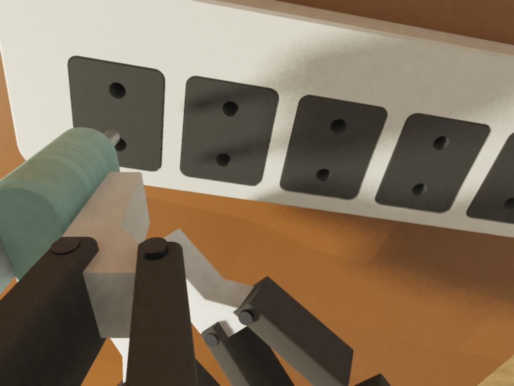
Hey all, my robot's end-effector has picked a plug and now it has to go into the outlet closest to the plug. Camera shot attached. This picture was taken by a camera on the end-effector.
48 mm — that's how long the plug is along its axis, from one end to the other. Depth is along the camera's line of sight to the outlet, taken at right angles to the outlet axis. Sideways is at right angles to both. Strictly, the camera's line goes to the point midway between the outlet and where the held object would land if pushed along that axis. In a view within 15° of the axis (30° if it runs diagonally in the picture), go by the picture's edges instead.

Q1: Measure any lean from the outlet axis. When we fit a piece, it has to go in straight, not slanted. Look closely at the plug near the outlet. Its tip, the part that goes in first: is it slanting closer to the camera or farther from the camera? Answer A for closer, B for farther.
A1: B
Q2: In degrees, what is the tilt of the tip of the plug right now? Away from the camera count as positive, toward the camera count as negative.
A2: +2°
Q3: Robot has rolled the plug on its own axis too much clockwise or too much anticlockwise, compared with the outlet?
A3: anticlockwise
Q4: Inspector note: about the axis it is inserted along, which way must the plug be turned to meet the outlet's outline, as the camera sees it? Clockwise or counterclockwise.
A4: clockwise
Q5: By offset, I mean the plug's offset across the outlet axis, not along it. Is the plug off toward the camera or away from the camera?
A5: away from the camera
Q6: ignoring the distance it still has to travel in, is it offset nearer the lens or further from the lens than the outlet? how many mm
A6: further from the lens, 7 mm
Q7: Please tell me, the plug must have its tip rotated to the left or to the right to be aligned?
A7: To the left.
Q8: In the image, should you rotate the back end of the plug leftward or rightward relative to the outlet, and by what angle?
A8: Rightward, 4°
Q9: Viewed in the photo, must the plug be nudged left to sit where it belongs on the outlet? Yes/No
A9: Yes
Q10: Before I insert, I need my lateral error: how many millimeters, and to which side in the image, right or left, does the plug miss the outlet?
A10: 8 mm, right
